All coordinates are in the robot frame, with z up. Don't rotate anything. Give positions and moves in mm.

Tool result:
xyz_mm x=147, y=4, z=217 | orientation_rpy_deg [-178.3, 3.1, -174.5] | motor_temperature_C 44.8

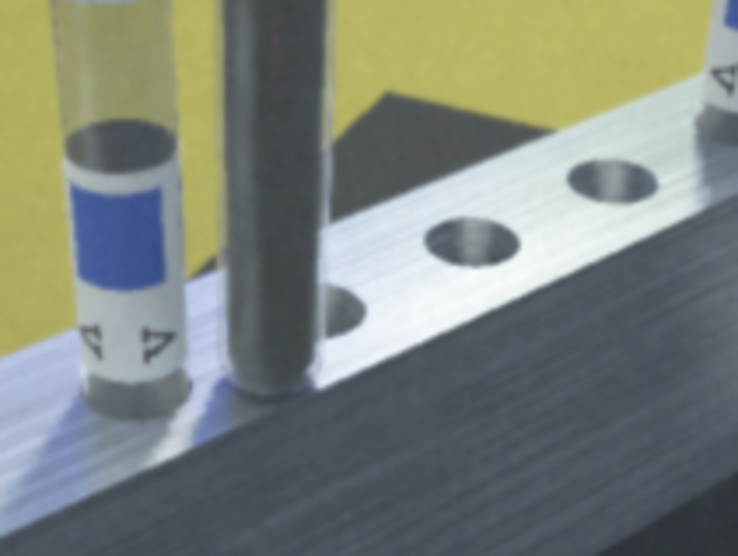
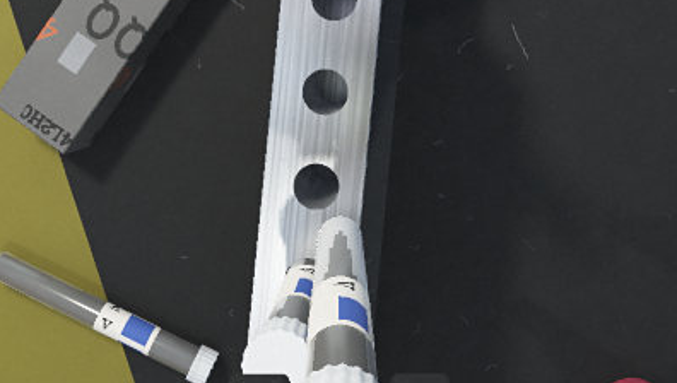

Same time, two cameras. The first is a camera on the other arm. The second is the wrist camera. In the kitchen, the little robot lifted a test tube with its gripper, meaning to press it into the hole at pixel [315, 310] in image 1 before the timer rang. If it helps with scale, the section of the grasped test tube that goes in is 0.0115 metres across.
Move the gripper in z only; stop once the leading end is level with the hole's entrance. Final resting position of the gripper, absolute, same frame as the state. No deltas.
x=147, y=4, z=215
